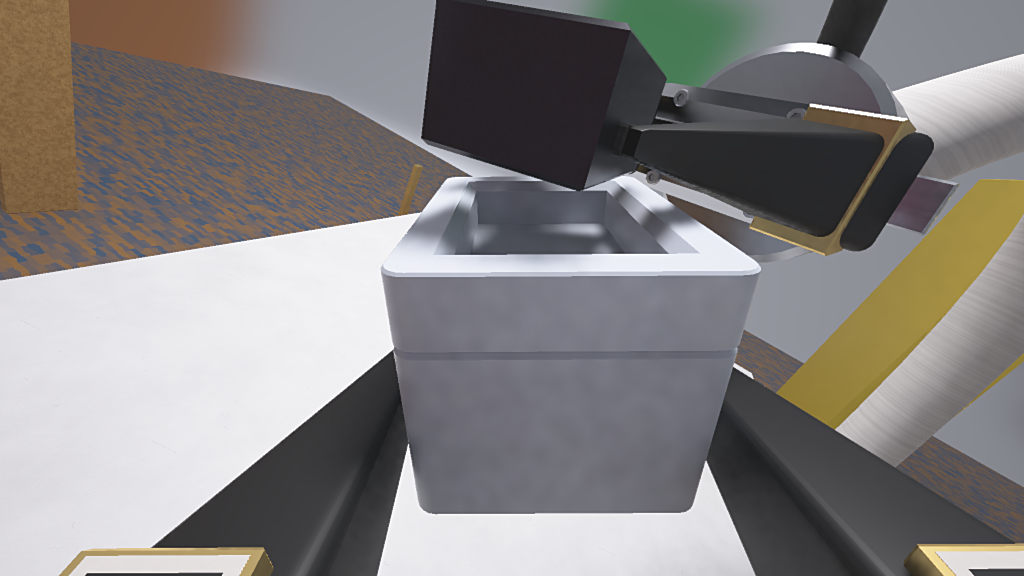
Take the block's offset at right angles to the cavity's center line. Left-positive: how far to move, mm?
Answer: -1 mm
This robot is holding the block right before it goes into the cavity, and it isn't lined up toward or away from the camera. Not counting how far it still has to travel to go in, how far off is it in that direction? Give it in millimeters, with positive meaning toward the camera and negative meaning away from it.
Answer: -6 mm
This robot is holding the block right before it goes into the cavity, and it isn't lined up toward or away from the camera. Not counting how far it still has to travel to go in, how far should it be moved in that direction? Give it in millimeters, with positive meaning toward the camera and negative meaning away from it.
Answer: +6 mm
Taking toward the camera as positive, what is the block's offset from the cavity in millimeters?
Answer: -6 mm
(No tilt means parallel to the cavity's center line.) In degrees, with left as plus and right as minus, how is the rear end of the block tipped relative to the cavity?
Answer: -12.5°
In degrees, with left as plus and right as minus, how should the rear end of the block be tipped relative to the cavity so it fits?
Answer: +12.5°
